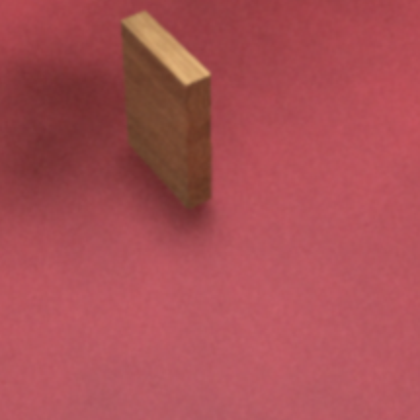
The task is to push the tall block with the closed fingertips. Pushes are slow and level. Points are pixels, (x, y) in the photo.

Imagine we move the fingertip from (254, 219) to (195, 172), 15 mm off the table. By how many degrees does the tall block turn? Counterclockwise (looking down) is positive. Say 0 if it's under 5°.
0
